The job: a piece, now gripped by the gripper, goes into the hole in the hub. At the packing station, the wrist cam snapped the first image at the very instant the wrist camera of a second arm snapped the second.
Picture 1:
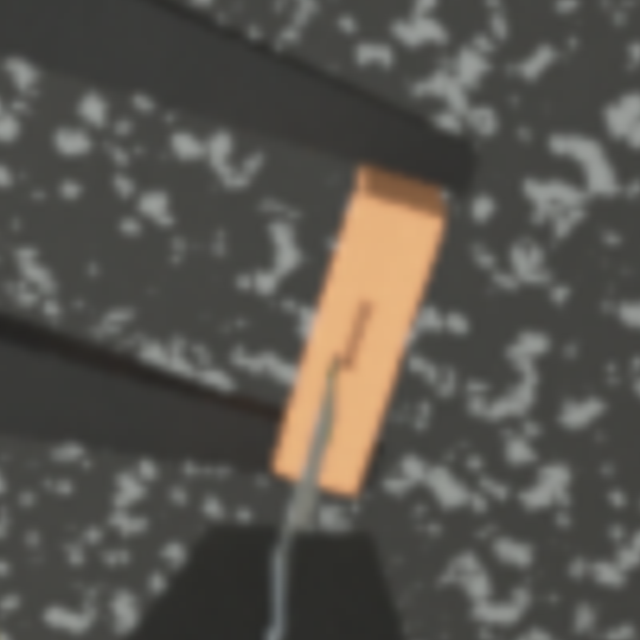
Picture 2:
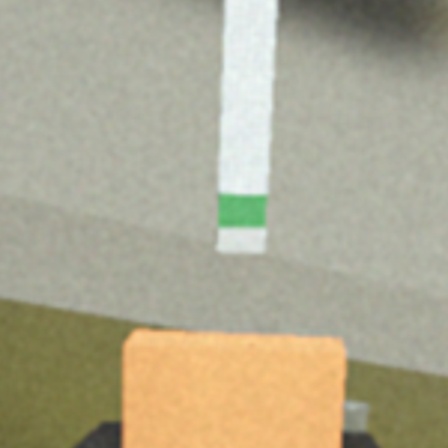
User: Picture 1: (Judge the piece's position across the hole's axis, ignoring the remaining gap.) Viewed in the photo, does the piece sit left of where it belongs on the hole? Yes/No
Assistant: Yes
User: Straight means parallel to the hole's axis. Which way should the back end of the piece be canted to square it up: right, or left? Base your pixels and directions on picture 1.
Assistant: It should be canted right.
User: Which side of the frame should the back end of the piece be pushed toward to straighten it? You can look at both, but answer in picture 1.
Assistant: Right
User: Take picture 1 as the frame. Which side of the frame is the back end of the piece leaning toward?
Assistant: Left
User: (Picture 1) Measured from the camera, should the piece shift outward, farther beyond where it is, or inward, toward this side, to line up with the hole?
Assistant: Inward
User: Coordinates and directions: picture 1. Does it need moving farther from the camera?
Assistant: No.
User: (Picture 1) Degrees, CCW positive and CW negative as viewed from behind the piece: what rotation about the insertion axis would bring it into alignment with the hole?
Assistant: -14°
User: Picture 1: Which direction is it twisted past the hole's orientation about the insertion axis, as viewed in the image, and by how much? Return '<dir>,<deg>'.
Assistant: counterclockwise,14
